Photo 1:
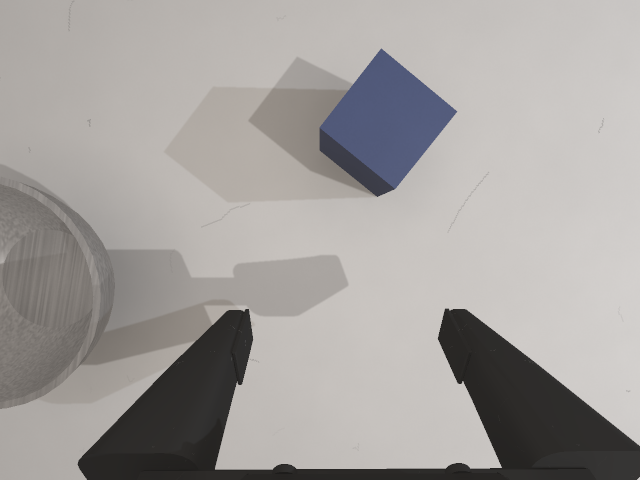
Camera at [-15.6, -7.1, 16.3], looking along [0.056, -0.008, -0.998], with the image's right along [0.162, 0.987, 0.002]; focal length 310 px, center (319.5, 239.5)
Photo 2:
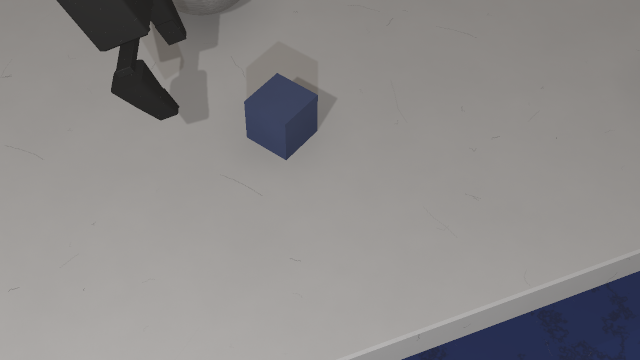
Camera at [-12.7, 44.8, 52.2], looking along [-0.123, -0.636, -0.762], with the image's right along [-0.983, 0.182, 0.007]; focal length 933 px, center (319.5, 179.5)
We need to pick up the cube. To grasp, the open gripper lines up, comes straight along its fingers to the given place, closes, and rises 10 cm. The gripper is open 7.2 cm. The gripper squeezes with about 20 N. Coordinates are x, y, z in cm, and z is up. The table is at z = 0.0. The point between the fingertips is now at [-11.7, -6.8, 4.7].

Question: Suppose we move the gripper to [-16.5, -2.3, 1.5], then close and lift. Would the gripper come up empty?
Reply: Yes.
